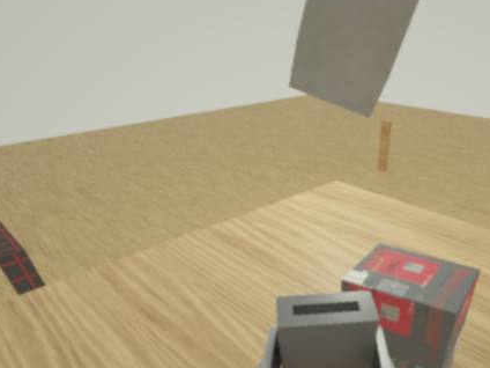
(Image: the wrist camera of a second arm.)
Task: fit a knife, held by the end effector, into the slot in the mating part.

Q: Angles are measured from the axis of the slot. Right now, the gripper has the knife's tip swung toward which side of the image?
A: Left

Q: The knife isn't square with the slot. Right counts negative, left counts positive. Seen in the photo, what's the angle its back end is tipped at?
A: -19°

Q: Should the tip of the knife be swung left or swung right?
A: It should be swung right.

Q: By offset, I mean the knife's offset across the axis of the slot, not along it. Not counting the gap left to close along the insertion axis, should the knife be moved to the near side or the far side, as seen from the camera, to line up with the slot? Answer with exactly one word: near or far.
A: far

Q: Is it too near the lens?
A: Yes

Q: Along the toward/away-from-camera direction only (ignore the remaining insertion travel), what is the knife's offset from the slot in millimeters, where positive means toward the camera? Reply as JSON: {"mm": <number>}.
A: {"mm": 8.9}
